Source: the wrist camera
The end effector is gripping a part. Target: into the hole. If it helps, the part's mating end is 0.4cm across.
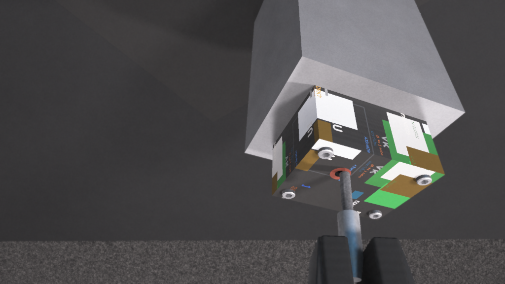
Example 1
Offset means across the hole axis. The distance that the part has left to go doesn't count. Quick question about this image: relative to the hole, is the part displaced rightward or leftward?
It's displaced rightward.
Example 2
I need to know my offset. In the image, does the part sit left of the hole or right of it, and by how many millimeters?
Right of it, 1.6 mm
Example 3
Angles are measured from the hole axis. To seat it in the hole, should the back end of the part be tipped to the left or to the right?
right
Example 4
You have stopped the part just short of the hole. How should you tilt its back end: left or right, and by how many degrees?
Right, 3°
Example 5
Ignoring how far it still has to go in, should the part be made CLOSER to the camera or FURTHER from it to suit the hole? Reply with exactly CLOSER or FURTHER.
FURTHER
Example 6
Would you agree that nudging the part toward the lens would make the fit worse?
Yes
